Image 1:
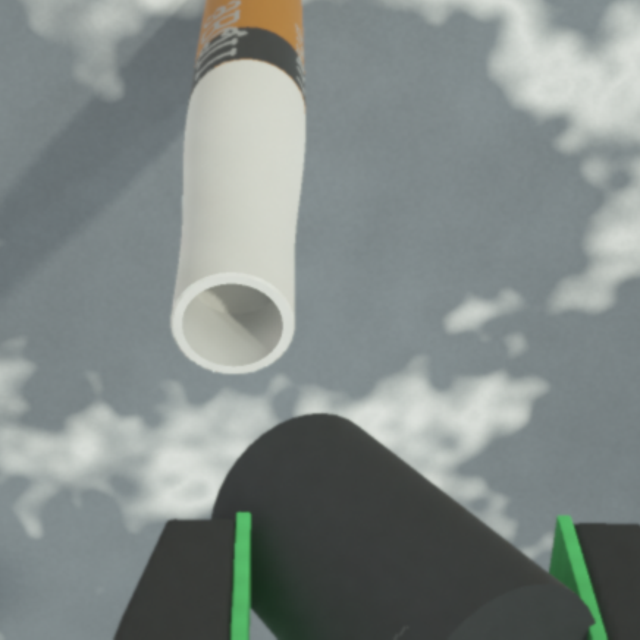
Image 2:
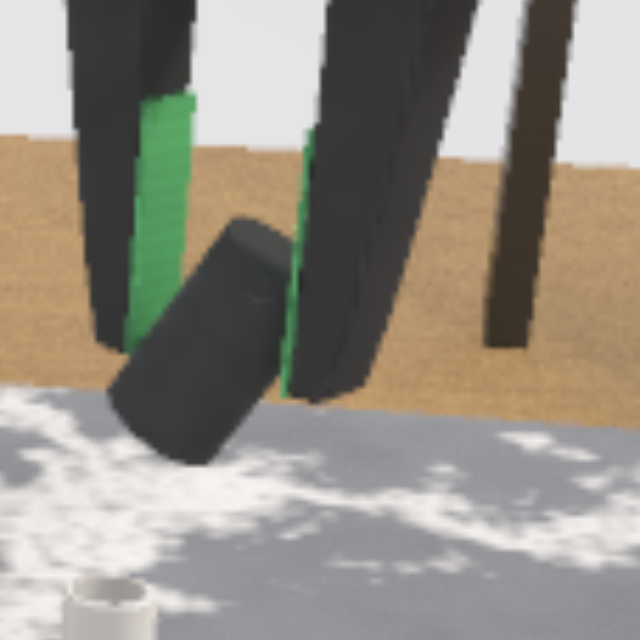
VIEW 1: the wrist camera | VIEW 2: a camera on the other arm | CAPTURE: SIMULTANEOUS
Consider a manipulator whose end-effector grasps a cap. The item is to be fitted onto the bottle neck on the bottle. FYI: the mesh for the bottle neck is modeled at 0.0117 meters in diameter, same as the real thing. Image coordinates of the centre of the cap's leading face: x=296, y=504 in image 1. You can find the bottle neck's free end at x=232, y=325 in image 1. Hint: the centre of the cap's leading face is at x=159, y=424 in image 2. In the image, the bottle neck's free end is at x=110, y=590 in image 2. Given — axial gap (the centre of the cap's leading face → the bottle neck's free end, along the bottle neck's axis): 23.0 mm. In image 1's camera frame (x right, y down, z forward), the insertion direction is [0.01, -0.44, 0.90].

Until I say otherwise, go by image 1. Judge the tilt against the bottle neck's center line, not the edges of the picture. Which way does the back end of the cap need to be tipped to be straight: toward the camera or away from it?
The back end needs to be tipped away from the camera.
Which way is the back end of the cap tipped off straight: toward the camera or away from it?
The back end is tipped toward the camera.
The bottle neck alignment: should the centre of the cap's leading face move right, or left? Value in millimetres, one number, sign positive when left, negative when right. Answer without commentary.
+6
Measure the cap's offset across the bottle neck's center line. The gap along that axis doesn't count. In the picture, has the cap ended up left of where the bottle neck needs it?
No
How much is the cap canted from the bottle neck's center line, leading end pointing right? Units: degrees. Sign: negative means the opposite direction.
-29
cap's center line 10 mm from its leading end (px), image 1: x=368, y=572
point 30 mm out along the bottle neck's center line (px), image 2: x=124, y=356
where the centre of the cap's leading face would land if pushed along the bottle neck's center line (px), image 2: x=147, y=603
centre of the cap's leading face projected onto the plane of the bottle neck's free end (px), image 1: x=294, y=326
